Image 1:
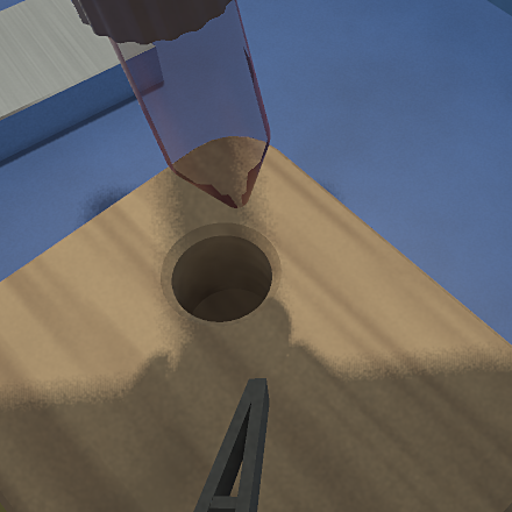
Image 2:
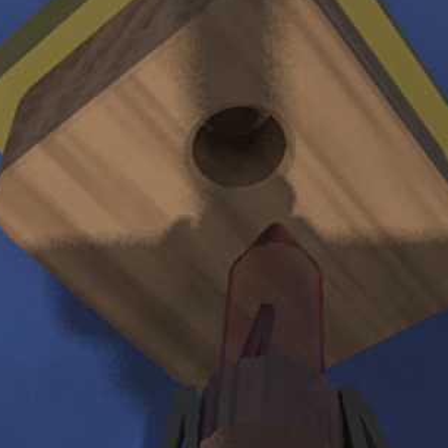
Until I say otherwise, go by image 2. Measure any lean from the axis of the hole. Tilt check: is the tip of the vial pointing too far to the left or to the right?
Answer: right
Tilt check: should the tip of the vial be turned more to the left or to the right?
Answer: left
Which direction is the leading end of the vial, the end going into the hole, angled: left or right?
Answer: right
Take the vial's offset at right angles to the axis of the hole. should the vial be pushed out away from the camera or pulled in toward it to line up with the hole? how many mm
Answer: pulled in toward the camera, 2 mm
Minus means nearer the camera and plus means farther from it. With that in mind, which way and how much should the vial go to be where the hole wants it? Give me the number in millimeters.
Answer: -2 mm
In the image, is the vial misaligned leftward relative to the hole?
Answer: No
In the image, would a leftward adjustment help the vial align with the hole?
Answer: Yes
